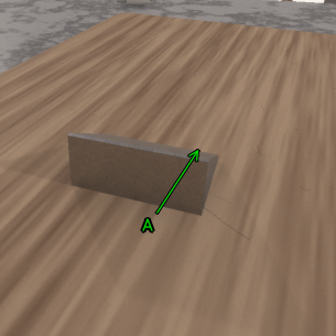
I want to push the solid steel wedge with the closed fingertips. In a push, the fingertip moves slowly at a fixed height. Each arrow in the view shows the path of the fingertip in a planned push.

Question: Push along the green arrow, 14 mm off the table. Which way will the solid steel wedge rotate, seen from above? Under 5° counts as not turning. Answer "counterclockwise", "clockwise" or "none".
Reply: counterclockwise
